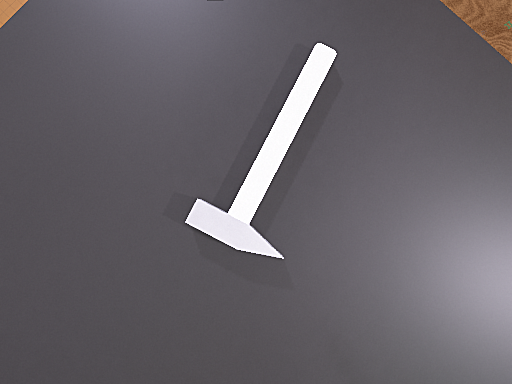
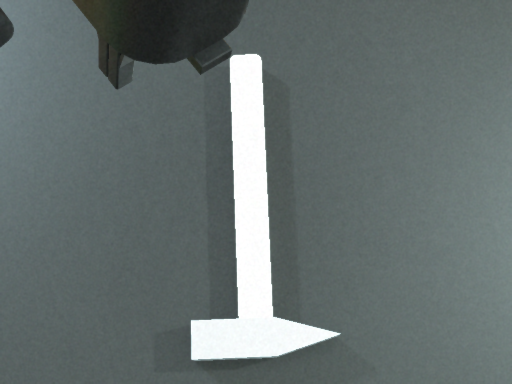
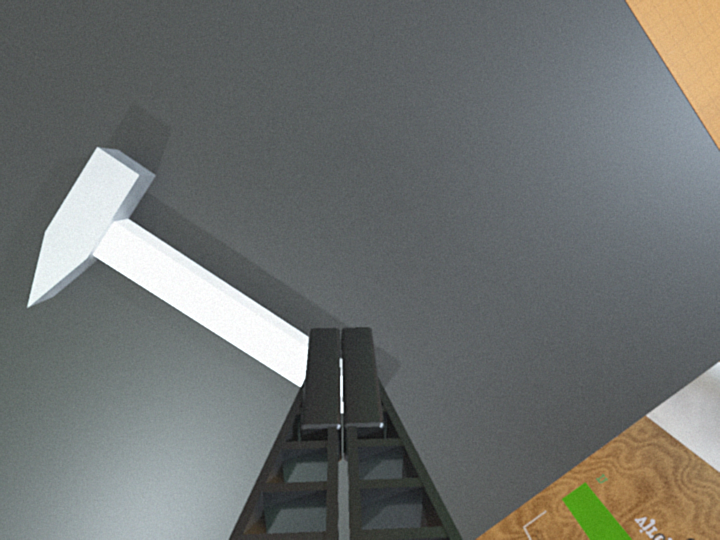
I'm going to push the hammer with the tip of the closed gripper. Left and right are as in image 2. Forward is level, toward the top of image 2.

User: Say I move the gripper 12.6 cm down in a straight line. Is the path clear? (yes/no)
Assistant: yes
